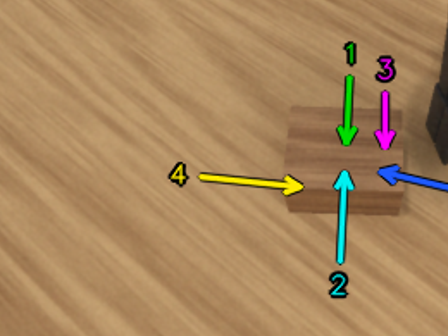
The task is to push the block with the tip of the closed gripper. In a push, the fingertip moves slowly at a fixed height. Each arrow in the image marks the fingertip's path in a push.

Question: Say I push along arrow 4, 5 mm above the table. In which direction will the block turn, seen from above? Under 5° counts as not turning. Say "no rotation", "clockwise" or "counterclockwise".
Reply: counterclockwise

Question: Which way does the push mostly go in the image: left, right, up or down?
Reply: right

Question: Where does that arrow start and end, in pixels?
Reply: From [201, 176] to [300, 187]
